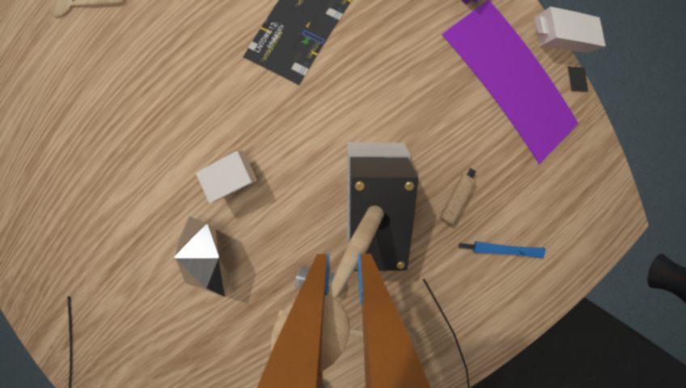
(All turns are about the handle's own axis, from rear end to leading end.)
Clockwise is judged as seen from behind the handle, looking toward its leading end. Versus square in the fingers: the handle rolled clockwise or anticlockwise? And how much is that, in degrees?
Clockwise, 15°
